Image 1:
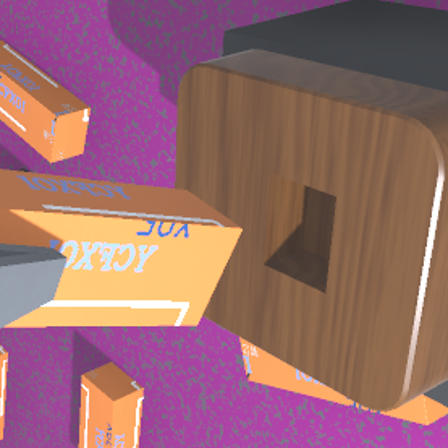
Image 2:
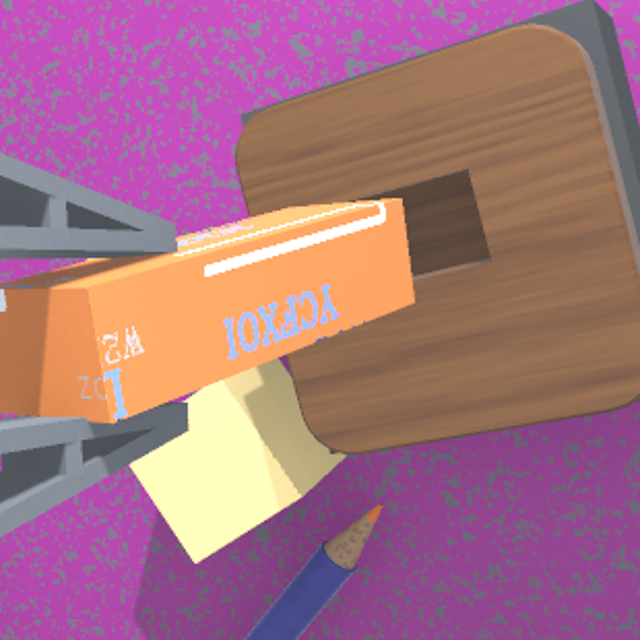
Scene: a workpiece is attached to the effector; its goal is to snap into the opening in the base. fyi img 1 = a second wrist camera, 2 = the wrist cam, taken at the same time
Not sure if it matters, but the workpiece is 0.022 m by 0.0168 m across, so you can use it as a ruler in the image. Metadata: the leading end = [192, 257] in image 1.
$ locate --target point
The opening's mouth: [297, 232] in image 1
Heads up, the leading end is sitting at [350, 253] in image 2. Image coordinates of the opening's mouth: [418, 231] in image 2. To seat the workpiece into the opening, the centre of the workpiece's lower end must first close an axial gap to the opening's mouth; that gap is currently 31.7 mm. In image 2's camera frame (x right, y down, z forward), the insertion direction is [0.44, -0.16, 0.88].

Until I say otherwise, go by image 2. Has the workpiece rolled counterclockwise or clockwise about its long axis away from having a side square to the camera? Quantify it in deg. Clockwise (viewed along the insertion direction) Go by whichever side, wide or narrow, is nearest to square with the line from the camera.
clockwise, 13°
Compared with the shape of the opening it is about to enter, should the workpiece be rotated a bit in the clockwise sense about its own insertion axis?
No
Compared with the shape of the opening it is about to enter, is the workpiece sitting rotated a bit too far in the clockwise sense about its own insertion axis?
Yes
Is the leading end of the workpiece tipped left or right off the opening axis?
right
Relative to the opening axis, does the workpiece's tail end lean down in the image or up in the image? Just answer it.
down
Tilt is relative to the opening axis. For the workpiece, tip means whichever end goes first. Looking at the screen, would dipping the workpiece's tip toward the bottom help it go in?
Yes
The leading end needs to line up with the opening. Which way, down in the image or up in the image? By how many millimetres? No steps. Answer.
up, 1.1 mm
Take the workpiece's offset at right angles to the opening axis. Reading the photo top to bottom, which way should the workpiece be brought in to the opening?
Toward the top
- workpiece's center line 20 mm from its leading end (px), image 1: [119, 253]
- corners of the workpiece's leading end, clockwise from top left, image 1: [187, 189], [243, 228], [197, 325], [146, 282]
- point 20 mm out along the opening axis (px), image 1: [232, 258]
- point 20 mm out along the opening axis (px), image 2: [392, 241]
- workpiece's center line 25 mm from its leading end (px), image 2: [254, 284]
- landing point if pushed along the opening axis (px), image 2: [396, 236]
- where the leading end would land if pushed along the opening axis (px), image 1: [300, 215]
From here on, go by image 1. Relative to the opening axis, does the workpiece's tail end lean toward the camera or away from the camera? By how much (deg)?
toward, 12°
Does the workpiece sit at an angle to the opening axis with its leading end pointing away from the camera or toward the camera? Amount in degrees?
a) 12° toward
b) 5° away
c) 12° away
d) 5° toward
c
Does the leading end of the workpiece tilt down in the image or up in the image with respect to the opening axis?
down
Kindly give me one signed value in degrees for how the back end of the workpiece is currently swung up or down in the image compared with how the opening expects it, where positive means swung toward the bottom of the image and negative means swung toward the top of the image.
-16°
